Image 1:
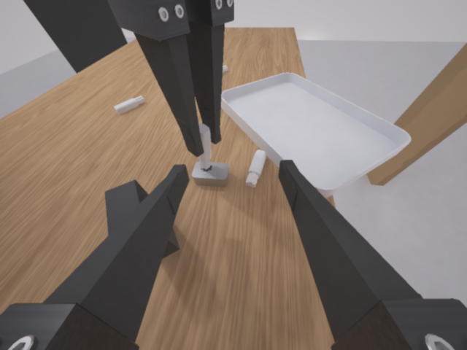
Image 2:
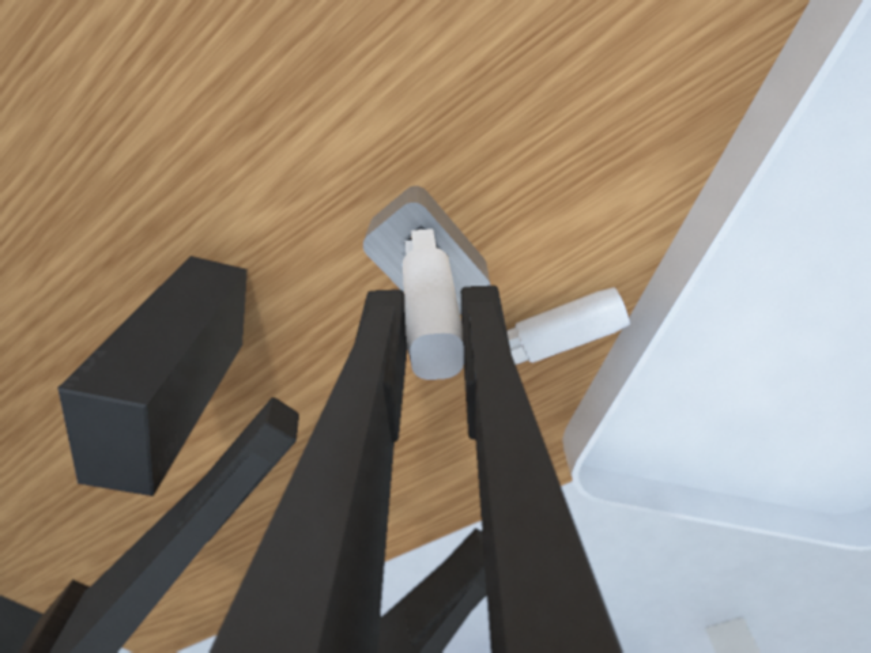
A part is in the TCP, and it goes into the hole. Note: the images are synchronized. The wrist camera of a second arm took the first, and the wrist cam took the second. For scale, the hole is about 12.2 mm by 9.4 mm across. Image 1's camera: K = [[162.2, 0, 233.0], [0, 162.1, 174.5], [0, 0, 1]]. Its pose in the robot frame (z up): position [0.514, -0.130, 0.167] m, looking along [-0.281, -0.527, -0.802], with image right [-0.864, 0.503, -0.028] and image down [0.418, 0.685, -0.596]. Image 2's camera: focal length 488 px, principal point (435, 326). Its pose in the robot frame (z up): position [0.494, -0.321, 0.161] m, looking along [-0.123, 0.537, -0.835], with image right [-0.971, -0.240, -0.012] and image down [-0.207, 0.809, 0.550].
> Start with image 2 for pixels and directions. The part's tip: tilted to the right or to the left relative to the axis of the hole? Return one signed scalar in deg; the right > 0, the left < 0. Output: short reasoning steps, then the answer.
Tip at (423, 246)
50 mm back along its center line: (436, 347)
If it were straight, that would be at (415, 336)
The difference has a component of 21.0 px to the right
At about 4.32 px/mm, that's 21.0 / 4.32 = 4.9 mm
Its back end leans asin(4.9 / 50) = 6° that way, so its tip points to the left
Final answer: -6

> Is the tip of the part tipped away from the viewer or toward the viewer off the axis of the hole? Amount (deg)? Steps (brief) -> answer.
Tip at (423, 246)
50 mm back along its center line: (436, 347)
If it were straight, that would be at (415, 336)
The difference has a component of 10.2 px away from the viewer
At about 3.53 px/mm, that's 10.2 / 3.53 = 2.9 mm
Its back end leans asin(2.9 / 50) = 3° that way, so its tip points toward the viewer
Final answer: 3° toward

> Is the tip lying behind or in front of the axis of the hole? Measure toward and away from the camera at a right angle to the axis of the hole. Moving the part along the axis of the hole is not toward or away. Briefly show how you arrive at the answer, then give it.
Image 2: tip at (423, 246), hole at (424, 249)
Image 1: tip at (204, 165), hole at (206, 167)
Let g be the gap along the axis, d the offset away from image 2's camera, and s the offset to the right in image 2
s ≈ -0.6 mm
In image 2 it looks -0.9 mm out along the axis: 0.41 g + 0.91 d = -0.9
In image 1 it looks 2.6 mm out along the axis: 0.65 g - 0.7 d + 0.29 s = 2.6
Solving: g = 2.2 mm, d = -2.0 mm
Final answer: In front

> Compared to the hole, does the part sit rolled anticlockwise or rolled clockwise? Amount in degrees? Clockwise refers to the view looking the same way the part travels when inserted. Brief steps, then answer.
Across its tip, its midline runs from (409, 247) to (437, 245)
Matched to the hole, that would run from (412, 254) to (433, 237)
So it's rolled about 37° clockwise
Final answer: 37° clockwise

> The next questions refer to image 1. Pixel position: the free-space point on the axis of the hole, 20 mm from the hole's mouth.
(203, 156)

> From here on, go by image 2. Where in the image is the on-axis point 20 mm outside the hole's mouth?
(422, 278)

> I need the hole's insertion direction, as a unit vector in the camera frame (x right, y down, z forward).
[0.01, -0.55, 0.83]

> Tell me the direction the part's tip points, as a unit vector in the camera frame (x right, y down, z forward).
[-0.08, -0.60, 0.79]

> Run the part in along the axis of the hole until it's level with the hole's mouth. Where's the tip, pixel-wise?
(423, 243)

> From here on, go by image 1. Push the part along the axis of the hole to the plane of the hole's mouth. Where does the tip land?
(205, 166)

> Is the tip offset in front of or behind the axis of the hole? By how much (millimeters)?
1.5 mm behind

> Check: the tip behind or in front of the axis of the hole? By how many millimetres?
1.5 mm behind

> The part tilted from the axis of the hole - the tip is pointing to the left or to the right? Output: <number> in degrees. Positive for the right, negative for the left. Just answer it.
-6

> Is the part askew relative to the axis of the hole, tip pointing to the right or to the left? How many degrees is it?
6° left
